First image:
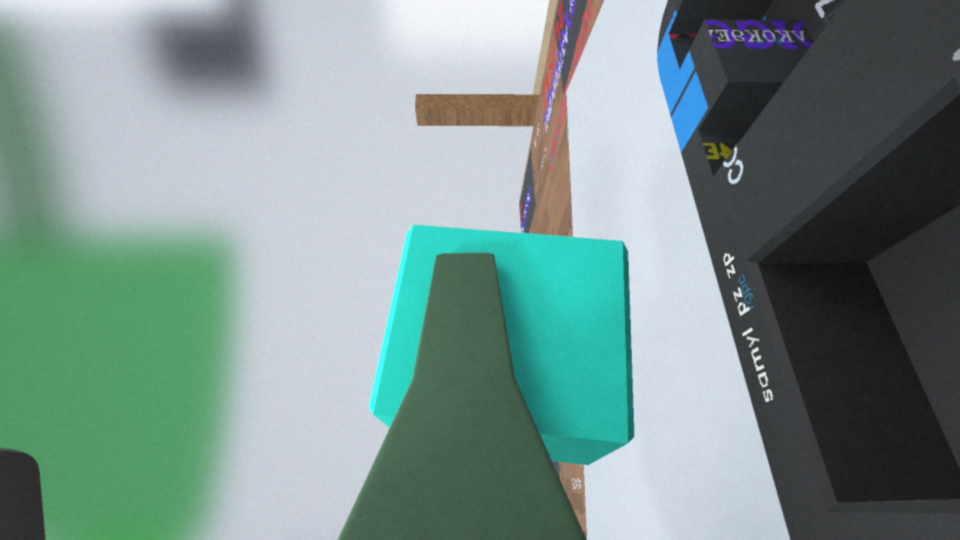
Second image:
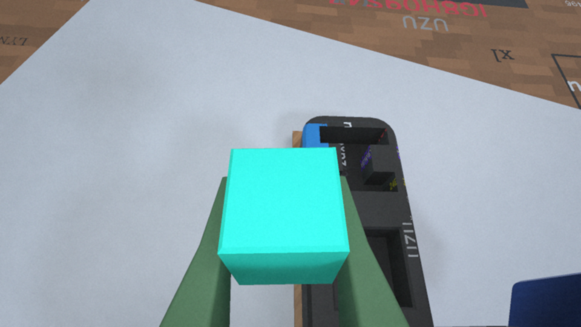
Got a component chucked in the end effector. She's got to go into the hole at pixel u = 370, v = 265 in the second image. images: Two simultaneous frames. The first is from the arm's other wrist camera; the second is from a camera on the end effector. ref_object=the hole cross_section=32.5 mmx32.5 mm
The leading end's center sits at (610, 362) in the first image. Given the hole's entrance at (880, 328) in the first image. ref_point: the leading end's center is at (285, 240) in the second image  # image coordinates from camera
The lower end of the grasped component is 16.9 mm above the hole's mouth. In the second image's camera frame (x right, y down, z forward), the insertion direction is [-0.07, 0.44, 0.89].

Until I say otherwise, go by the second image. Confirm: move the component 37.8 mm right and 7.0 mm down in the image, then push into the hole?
No. Tilt the component's back end 4 deg right and 8 deg down in the image, pivoting on its leading end. Then make that move, and slide it straight in.
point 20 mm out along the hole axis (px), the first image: (693, 331)
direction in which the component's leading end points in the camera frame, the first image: [0.99, 0.09, -0.08]
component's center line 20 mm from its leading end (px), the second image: (284, 219)
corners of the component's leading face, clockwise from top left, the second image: (249, 205), (321, 204), (327, 280), (243, 282)
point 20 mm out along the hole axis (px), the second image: (387, 259)
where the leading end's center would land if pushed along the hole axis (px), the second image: (283, 248)
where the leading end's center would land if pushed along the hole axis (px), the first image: (701, 361)
